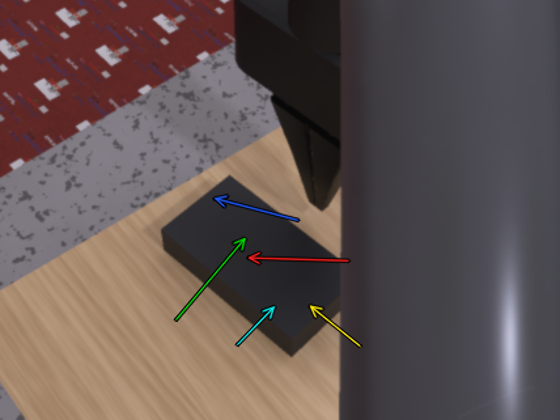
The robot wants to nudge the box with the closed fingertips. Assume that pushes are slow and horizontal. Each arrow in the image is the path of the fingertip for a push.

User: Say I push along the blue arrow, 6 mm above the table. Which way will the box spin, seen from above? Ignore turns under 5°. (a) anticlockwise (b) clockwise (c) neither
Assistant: a
